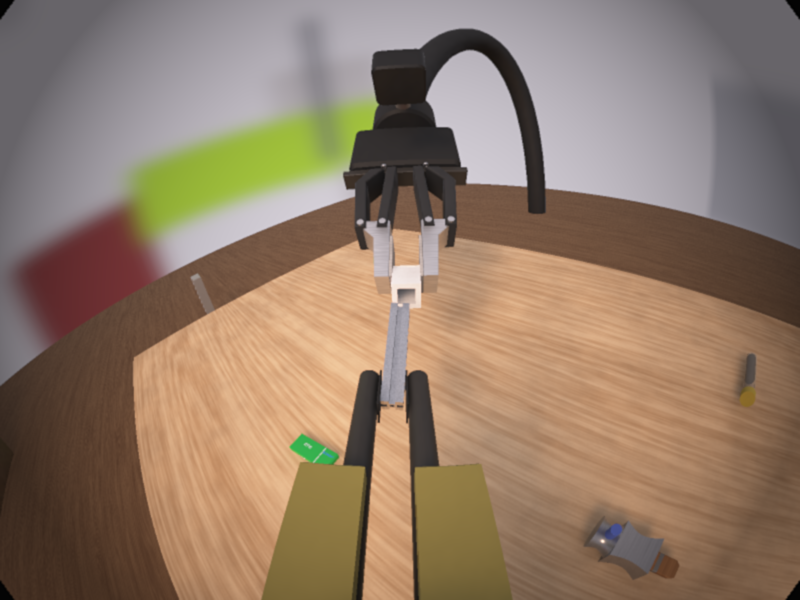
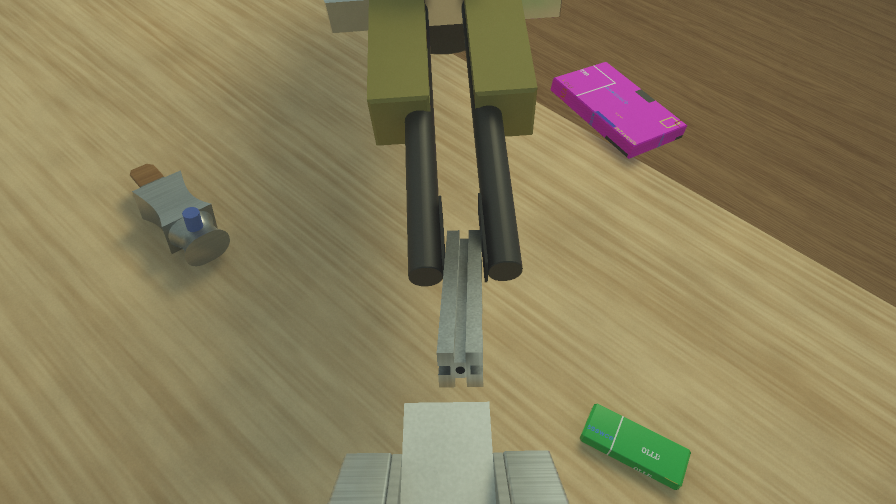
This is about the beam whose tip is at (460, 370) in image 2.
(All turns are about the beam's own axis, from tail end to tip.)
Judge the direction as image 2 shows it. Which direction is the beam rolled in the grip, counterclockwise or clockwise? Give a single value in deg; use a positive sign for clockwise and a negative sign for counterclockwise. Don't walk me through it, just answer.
0.9
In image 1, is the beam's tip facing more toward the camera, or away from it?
Away
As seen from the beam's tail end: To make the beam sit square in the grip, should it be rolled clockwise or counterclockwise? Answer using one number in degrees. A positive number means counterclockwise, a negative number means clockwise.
-0.9
